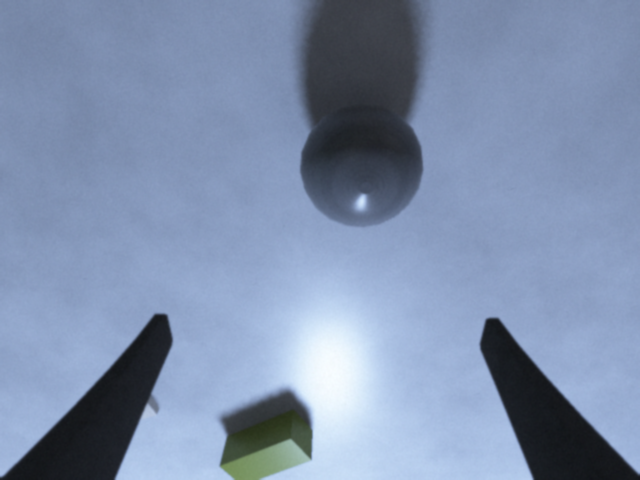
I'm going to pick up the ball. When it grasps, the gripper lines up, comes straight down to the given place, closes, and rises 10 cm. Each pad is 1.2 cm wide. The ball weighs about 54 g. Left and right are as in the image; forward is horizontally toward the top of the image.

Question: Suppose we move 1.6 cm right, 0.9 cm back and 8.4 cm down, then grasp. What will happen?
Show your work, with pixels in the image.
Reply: Open fingertips: [268, 226] and [450, 228]
Their height above the table: 3.4 cm
Way in: clear.
The fingers overlap it by 1.0 cm from their tips.
They only catch its edge, so the first finger pushes it aside.
Answer: A finger catches its edge, and pushes it aside.

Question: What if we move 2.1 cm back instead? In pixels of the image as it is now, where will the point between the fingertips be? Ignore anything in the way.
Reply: [325, 383]

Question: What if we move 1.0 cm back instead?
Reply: [325, 356]

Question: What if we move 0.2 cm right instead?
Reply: [332, 329]
